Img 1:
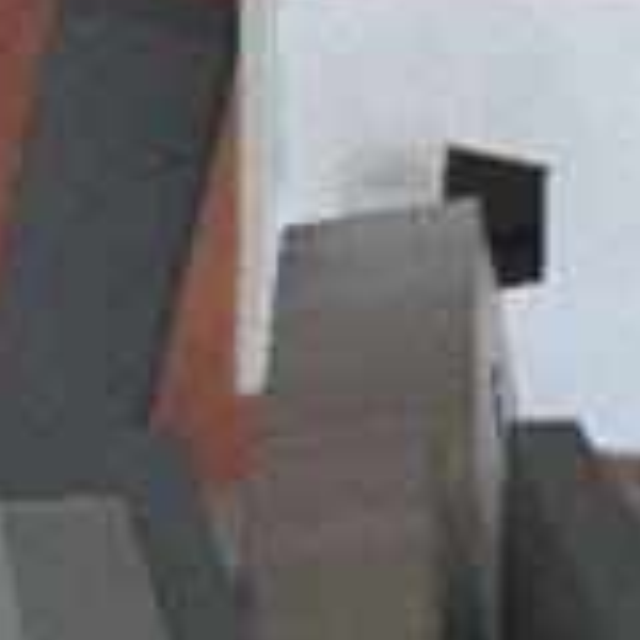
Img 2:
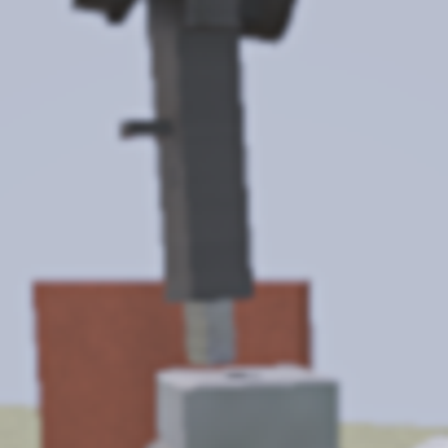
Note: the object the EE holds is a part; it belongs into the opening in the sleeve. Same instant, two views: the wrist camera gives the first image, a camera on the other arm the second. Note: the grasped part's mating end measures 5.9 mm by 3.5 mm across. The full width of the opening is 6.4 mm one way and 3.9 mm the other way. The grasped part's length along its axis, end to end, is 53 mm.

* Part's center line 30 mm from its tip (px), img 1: [389, 582]
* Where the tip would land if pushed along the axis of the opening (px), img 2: [213, 376]
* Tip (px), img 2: [213, 363]
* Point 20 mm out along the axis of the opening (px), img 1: [517, 415]
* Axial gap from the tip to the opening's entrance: 1.4 mm
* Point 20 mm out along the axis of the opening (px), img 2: [238, 188]

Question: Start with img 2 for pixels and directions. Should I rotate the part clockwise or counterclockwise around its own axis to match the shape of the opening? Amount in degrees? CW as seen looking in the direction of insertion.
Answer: Clockwise, 12°
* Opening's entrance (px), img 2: [243, 374]
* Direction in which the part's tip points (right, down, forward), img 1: [0.22, -0.28, 0.94]

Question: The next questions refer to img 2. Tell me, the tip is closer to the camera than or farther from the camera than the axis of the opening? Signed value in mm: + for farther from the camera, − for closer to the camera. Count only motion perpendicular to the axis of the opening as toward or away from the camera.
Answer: -1.3

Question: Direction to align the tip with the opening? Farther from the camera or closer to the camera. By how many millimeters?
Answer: Farther, 1.3 mm
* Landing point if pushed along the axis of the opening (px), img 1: [402, 237]
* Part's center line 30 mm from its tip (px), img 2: [196, 76]
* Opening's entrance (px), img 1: [494, 223]
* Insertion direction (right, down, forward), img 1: [0.19, -0.26, 0.95]
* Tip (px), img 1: [403, 249]

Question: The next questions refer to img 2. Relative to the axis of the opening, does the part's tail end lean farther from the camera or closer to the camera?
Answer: Closer
